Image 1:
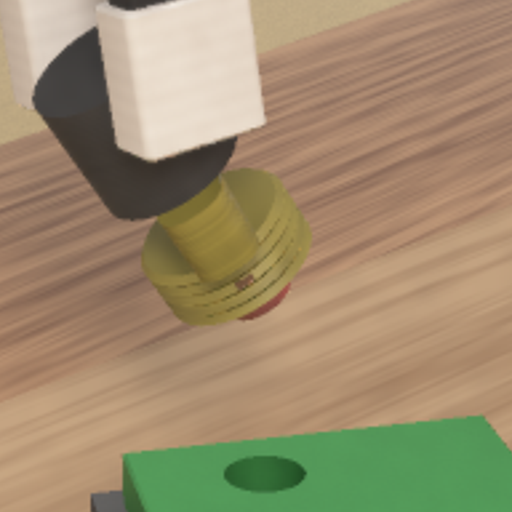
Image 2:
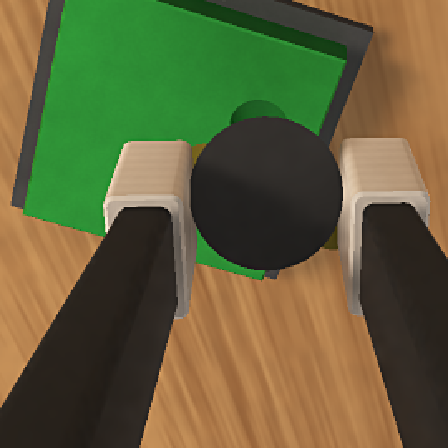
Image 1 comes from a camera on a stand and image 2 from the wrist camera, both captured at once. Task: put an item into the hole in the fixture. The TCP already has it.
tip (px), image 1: (259, 294)
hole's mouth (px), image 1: (264, 473)
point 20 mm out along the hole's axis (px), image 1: (264, 352)
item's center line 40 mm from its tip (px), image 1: (121, 95)
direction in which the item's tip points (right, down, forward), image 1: [0.49, 0.67, 0.56]
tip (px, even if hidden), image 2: (270, 199)
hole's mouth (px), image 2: (259, 126)
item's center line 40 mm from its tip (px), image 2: (267, 194)
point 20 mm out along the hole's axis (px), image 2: (253, 172)
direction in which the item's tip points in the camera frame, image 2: [0.01, -0.01, 1.00]
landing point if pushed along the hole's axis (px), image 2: (276, 132)
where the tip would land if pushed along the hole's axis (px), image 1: (260, 462)
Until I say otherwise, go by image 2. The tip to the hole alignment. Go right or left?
left
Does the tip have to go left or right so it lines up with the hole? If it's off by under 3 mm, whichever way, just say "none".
left
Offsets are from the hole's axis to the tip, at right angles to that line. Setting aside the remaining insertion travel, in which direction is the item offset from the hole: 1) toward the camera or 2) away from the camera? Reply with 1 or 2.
2
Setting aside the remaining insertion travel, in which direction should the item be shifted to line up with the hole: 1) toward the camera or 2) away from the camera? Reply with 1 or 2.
1
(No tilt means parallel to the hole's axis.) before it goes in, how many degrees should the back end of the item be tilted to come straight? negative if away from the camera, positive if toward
-32°
